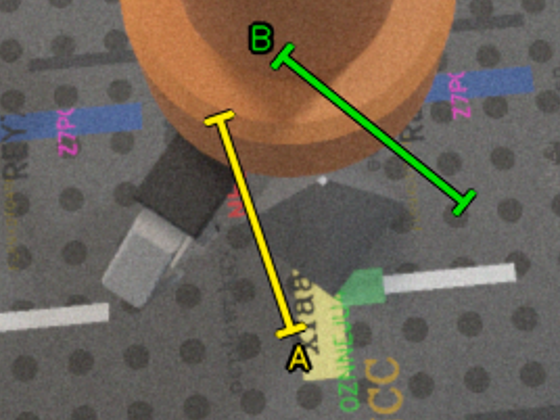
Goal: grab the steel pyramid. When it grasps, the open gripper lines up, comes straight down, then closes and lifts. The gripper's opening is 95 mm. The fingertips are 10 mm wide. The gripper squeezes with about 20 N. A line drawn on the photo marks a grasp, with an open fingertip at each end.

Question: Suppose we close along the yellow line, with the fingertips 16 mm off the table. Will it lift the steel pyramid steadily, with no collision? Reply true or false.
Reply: false
